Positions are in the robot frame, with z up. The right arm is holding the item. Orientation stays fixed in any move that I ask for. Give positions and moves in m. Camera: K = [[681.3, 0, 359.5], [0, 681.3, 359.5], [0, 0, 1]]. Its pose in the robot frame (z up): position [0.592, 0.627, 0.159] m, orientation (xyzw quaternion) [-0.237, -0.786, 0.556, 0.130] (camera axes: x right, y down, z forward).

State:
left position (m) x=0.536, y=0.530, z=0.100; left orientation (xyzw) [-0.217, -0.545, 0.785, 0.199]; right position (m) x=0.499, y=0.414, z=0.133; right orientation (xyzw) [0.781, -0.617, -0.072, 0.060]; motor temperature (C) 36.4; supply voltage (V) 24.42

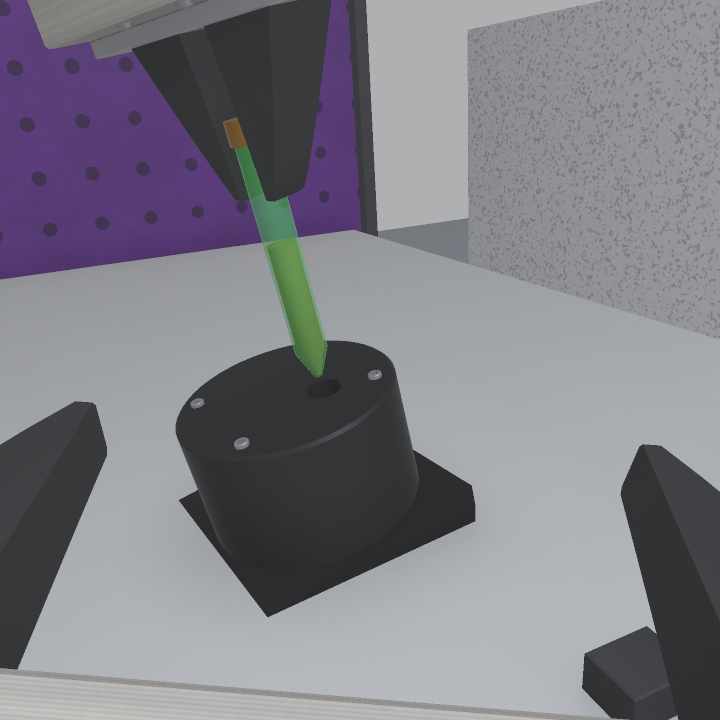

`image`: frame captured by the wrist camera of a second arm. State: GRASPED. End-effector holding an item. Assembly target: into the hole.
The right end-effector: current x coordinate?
0.499
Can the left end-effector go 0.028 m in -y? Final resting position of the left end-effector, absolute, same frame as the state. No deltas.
x=0.536, y=0.502, z=0.100
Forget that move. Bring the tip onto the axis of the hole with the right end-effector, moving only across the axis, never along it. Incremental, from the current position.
x=0.000, y=0.000, z=0.000
